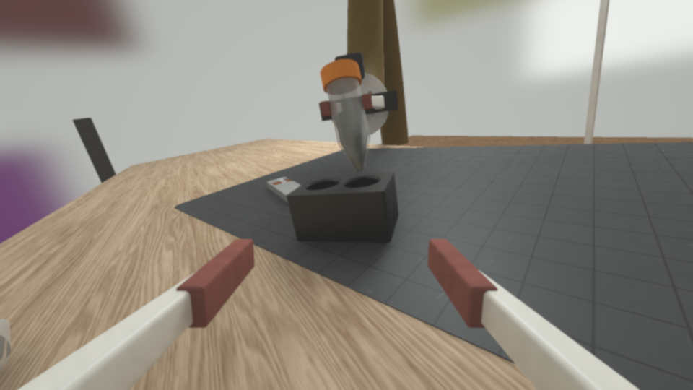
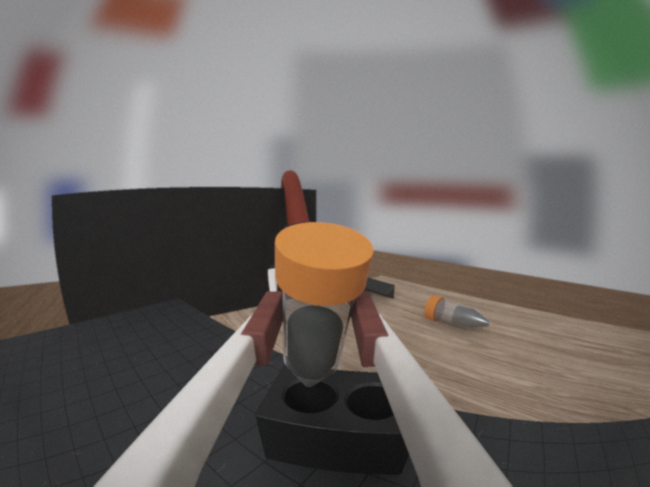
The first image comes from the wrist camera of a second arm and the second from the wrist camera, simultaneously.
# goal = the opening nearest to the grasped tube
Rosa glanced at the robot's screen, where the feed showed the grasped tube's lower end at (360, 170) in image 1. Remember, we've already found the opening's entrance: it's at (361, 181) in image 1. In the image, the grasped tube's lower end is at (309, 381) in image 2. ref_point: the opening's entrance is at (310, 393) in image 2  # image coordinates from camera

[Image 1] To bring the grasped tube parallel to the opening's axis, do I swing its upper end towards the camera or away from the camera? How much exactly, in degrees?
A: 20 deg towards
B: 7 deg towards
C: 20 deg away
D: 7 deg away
A
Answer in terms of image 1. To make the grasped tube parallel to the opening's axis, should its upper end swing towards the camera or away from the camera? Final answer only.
Towards
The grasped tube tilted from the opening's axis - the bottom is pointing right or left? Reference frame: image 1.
Right
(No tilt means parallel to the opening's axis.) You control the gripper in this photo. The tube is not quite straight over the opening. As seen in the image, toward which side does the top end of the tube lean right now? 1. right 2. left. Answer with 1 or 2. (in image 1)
2
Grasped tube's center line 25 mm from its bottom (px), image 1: (354, 141)
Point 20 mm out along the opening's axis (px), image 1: (357, 158)
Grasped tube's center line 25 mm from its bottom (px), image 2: (311, 356)
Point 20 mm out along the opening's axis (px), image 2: (309, 367)
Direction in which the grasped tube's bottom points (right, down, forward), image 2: [-0.10, 0.88, 0.46]
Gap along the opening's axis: 9.9 mm
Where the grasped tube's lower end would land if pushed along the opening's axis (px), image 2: (309, 394)
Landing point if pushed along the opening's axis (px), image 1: (361, 181)
